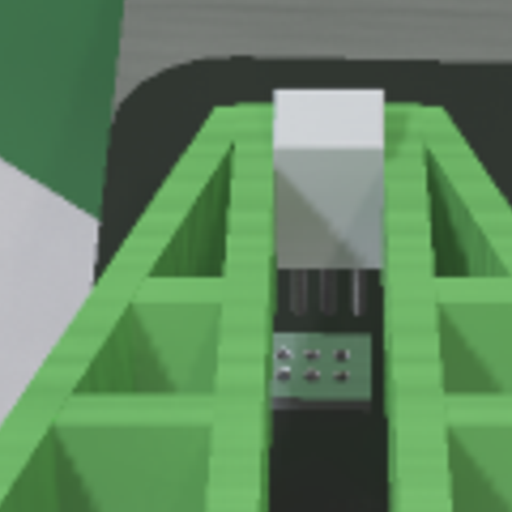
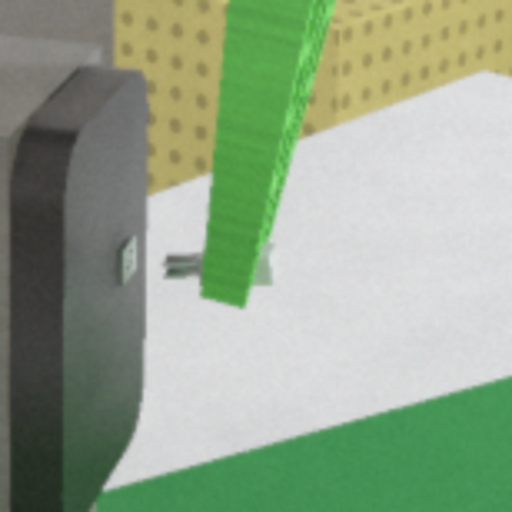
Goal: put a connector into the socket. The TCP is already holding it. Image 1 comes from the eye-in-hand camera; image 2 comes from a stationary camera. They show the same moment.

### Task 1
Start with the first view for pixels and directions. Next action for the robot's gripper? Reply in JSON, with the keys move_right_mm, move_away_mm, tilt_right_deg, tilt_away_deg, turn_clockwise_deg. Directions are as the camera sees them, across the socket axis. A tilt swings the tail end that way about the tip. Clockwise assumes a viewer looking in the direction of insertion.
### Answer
{"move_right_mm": -1.2, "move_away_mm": 0.1, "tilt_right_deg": 2, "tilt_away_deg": 8, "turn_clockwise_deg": 0}
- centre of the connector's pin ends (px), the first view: (329, 300)
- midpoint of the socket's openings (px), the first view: (312, 365)
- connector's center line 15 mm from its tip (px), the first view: (329, 184)
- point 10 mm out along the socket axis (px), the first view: (315, 282)
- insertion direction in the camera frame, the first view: [-0.03, 0.78, 0.62]
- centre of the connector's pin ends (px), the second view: (165, 266)
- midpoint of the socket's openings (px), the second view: (129, 260)
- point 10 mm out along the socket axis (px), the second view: (175, 266)
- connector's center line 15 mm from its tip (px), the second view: (235, 264)
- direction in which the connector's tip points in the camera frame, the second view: [-0.95, 0.08, 0.32]
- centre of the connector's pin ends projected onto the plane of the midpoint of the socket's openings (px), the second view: (128, 261)
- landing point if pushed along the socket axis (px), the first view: (326, 366)

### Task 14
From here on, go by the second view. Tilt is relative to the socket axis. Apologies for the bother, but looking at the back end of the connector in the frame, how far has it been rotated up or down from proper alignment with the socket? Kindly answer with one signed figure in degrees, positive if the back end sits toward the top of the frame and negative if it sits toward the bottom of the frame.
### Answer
+8°

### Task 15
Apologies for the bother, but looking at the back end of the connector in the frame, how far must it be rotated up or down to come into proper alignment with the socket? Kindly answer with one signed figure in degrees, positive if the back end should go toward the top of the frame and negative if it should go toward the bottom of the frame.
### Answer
-8°
